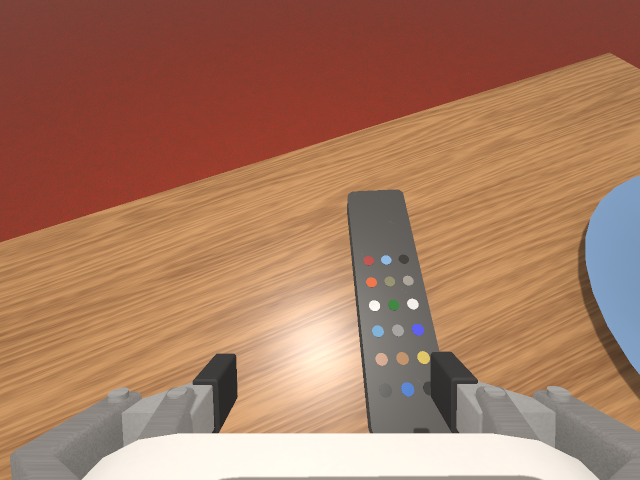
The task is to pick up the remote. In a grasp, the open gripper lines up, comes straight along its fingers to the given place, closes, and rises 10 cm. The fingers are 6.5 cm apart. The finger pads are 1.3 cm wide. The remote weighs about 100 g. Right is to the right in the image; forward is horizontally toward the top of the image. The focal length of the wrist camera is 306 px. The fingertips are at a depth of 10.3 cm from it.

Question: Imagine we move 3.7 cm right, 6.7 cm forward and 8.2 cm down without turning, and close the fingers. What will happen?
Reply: It's held firmly, and lifts cleanly.

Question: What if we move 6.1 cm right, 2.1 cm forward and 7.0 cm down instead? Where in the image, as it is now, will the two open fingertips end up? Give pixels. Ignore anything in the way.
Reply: (382, 353) and (500, 352)

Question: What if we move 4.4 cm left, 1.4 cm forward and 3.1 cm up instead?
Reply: (60, 306) and (289, 303)
